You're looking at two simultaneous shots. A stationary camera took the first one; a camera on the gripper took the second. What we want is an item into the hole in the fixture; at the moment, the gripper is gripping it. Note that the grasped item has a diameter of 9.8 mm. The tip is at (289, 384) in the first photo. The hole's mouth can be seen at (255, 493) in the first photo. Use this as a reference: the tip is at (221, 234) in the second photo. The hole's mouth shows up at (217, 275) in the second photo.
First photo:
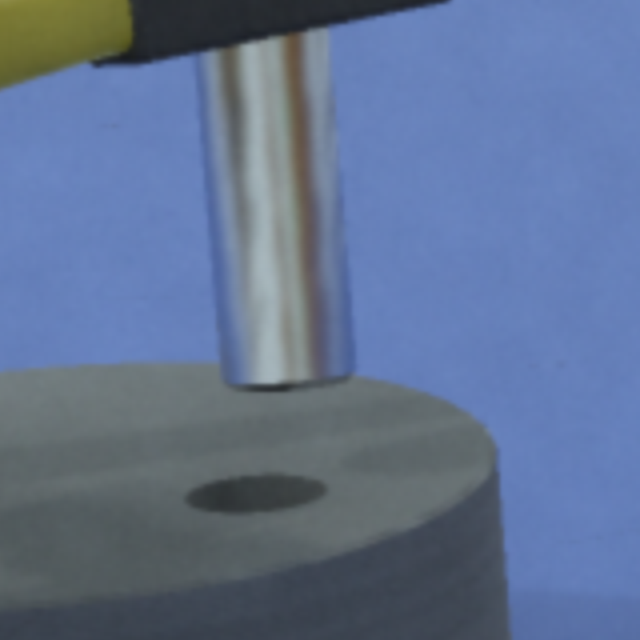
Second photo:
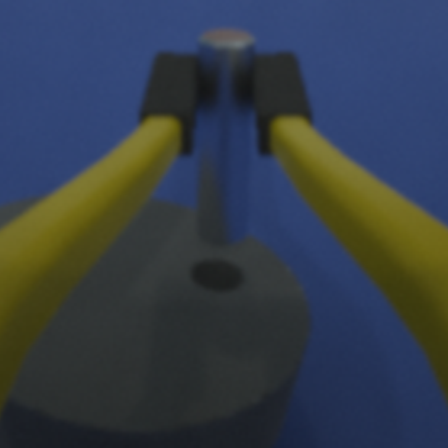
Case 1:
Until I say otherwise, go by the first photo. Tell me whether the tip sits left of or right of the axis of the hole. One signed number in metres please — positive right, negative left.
+0.003
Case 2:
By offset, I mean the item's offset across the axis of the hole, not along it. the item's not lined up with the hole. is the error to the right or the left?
to the right
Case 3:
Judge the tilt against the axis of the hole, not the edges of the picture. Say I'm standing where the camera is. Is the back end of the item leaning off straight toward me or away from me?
Away
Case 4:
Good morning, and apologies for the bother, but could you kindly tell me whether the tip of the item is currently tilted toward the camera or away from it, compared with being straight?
Toward
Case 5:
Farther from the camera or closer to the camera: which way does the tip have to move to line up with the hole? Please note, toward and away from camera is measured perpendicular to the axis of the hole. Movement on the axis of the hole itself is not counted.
Closer
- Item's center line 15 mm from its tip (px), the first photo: (272, 180)
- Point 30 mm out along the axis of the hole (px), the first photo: (221, 92)
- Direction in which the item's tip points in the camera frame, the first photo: [0.10, 0.99, 0.09]
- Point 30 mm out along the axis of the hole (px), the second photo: (241, 143)
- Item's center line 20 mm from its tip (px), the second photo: (224, 141)
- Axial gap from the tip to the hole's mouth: 0.007 m
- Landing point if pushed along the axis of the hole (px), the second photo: (216, 263)
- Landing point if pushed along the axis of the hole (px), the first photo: (298, 482)
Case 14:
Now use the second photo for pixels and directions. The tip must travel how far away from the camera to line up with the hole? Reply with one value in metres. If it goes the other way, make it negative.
-0.004
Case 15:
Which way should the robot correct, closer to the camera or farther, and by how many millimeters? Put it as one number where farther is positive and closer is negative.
-4 mm
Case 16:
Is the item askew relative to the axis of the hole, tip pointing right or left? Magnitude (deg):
7° right
